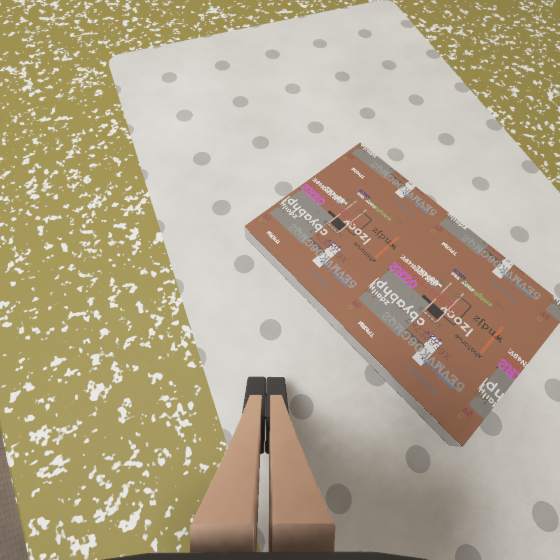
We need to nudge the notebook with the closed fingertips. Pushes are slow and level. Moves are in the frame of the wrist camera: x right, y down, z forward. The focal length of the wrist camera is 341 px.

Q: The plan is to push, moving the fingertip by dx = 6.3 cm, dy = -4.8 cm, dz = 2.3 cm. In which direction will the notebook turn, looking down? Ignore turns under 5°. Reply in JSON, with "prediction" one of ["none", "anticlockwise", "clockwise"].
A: {"prediction": "none"}
